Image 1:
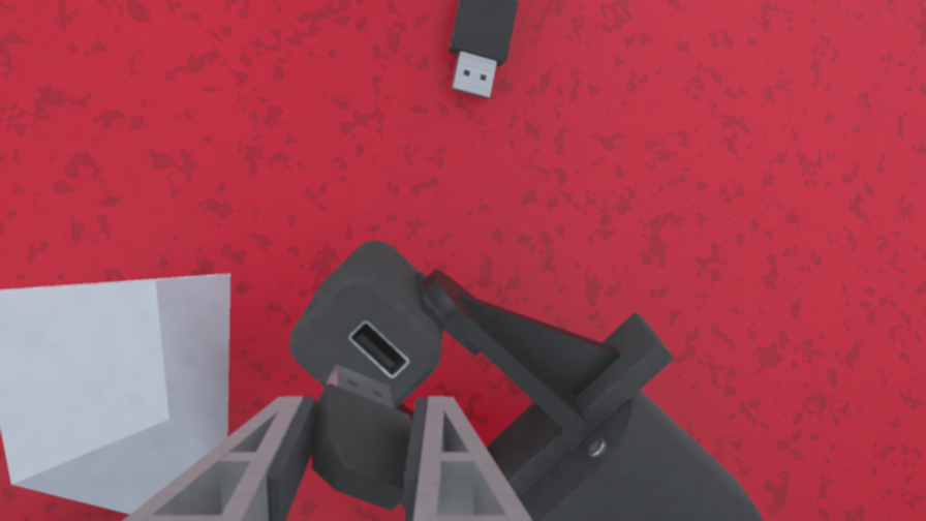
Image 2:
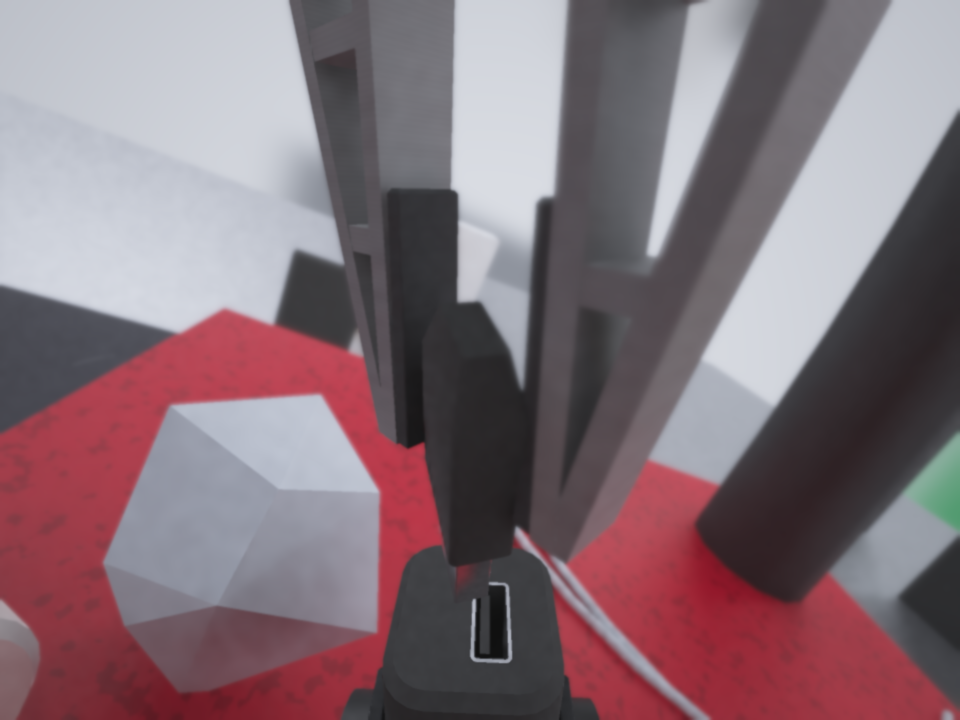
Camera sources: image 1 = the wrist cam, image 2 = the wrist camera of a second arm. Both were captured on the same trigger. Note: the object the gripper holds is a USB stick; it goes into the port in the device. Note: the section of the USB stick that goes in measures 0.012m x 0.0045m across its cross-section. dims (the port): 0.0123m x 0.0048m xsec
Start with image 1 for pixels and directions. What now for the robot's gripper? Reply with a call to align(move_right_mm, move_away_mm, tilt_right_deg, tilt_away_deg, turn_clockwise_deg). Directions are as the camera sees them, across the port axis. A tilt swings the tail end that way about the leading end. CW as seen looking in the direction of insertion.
align(1.9, -4.2, -11, -4, 17)
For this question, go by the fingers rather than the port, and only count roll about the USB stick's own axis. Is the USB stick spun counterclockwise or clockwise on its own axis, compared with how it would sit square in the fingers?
Clockwise
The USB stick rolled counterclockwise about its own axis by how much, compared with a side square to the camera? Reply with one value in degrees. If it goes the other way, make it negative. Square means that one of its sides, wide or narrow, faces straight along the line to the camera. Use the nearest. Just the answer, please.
-32
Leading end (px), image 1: [358, 384]
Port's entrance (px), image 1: [379, 349]
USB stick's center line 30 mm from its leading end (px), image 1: [366, 466]
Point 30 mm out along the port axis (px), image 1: [363, 403]
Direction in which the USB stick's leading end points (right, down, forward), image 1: [-0.16, -0.34, 0.93]
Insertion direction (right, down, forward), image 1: [0.00, -0.22, 0.97]
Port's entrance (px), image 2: [491, 619]
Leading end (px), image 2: [461, 559]
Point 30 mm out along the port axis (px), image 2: [500, 445]
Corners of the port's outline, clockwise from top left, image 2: [476, 584], [505, 585], [508, 660], [473, 658]
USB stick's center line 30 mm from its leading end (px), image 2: [469, 385]
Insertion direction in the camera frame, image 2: [-0.03, 0.93, 0.36]
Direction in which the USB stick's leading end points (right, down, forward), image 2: [-0.05, 0.84, 0.54]
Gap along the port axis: 11 mm
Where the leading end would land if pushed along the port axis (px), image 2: [460, 618]
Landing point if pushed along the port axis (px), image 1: [364, 364]
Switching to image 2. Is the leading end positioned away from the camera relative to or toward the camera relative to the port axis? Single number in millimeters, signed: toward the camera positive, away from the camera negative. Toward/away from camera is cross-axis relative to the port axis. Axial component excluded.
0
